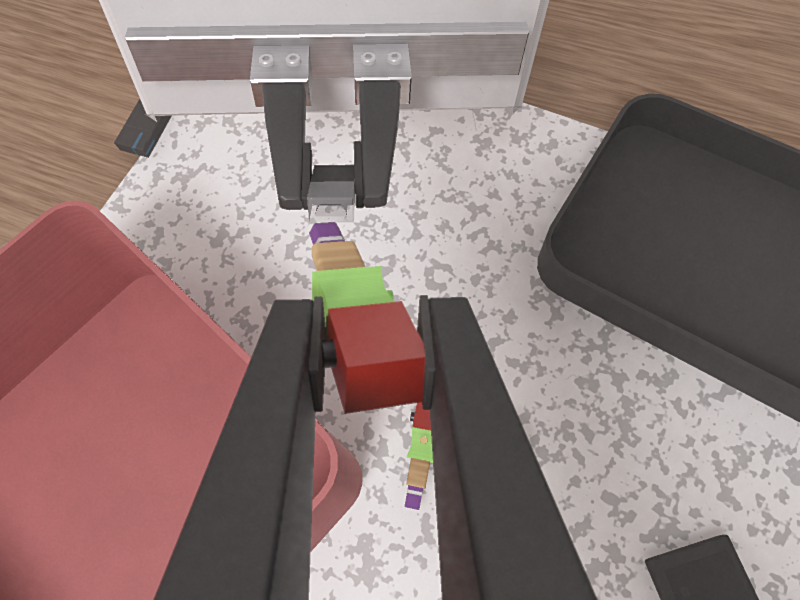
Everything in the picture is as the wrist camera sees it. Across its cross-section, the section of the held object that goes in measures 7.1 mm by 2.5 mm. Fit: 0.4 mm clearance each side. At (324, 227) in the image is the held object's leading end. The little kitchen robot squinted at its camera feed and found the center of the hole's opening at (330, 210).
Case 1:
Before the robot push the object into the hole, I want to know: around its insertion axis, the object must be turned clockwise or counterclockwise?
Counterclockwise

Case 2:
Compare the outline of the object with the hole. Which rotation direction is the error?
Clockwise

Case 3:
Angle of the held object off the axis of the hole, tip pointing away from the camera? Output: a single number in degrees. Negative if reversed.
-1

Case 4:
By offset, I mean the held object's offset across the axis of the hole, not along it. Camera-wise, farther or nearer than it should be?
Nearer

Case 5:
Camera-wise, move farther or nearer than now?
Farther

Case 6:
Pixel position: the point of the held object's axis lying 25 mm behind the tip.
(349, 290)

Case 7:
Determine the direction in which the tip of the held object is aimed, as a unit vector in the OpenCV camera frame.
[-0.27, -0.59, 0.76]

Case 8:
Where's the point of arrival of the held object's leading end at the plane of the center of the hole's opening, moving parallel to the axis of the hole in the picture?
(328, 196)

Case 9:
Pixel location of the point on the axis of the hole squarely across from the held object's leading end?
(326, 242)

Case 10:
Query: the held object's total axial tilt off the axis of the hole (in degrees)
14
